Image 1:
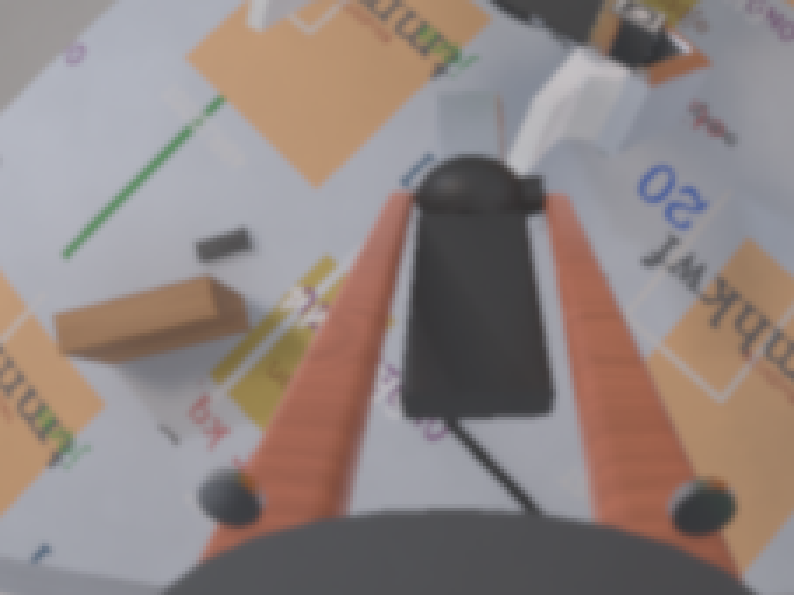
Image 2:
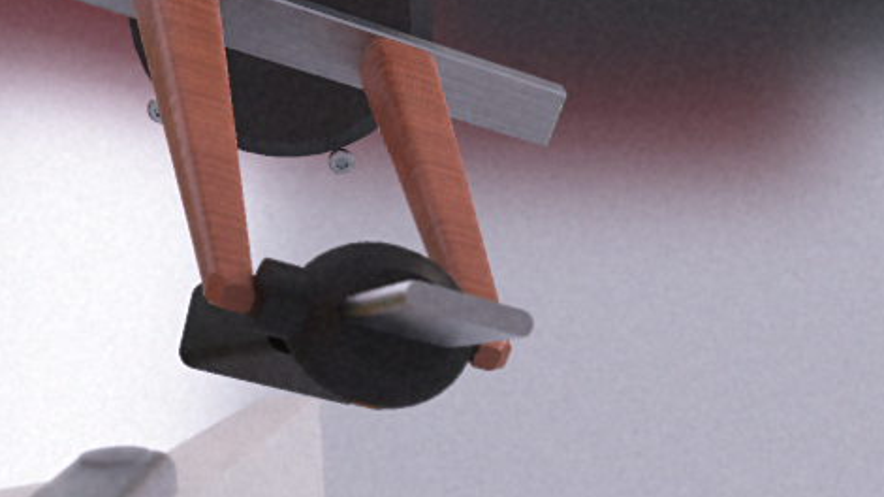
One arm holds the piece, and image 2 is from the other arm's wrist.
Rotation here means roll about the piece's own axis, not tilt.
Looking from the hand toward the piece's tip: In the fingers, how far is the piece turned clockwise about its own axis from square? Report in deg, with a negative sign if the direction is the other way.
-0.8
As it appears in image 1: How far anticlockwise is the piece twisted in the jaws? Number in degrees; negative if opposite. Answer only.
+0.8
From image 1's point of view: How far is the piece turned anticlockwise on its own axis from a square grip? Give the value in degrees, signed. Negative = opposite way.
+0.8
